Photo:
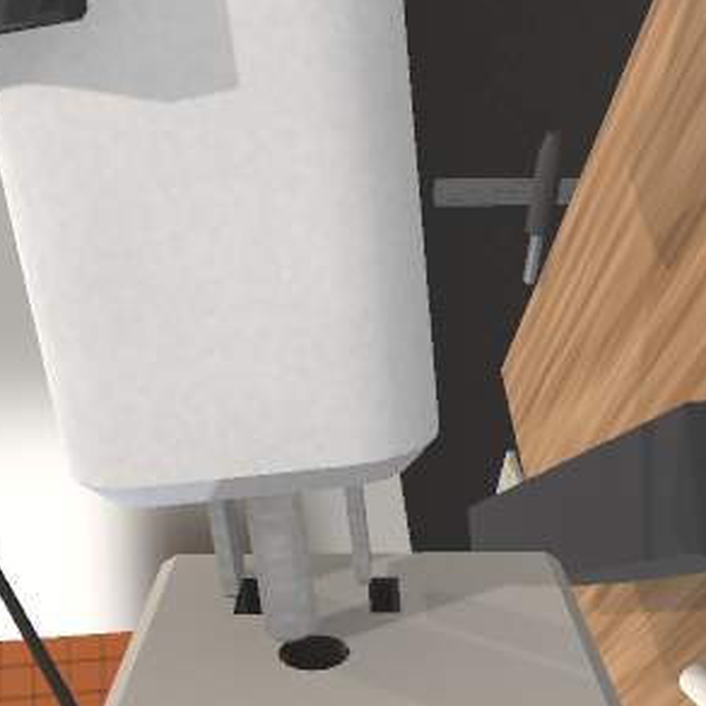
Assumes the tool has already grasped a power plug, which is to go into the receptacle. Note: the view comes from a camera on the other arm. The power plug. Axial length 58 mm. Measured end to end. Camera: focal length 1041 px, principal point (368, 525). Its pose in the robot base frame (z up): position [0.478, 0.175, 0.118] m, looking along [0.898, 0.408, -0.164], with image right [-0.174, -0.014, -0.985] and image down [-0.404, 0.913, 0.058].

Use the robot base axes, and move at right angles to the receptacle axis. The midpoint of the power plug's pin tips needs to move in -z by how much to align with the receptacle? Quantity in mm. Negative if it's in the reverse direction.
1.6
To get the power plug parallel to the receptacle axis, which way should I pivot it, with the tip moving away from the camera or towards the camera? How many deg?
away, 1 degree
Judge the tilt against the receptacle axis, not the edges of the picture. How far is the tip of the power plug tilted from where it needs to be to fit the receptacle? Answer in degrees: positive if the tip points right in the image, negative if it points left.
+6°
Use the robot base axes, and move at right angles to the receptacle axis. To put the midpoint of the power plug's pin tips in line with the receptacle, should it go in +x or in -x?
-x
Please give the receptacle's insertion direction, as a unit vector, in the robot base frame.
[-0.03, 1.00, -0.01]
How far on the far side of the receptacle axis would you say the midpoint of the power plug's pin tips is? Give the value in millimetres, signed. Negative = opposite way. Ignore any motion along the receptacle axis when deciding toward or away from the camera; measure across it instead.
2.2
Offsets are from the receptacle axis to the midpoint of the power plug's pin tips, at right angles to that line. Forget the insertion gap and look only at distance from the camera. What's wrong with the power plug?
Too far from the camera.
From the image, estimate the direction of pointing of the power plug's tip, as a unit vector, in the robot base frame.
[-0.05, 0.99, -0.11]
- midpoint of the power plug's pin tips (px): (296, 601)
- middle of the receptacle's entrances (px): (316, 620)
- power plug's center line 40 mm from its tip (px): (229, 148)
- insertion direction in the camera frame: [0.00, 0.92, 0.38]
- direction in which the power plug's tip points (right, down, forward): [0.11, 0.92, 0.38]
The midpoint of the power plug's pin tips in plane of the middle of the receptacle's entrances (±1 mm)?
yes
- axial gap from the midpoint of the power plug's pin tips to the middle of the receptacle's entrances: 0.9 mm
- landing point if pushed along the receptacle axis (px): (296, 610)
